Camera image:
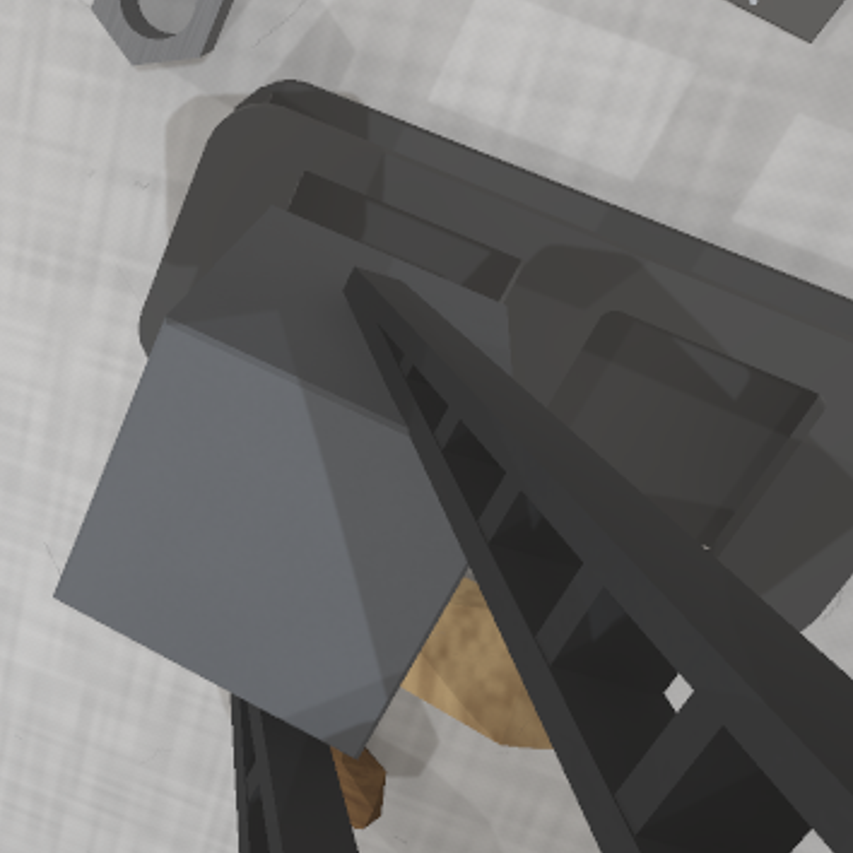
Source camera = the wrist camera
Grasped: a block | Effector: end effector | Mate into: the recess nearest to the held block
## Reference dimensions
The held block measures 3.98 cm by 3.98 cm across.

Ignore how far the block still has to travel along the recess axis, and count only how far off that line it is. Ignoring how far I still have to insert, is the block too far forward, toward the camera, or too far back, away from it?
It's too far forward.
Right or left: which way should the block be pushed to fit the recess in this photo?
It should be pushed to the right.
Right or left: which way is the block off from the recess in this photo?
It's off to the left.
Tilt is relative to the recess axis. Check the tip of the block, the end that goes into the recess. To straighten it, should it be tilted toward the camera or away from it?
Toward the camera
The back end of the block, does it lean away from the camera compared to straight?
No
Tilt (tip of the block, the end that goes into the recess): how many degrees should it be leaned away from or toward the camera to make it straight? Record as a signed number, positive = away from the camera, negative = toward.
-2.9°
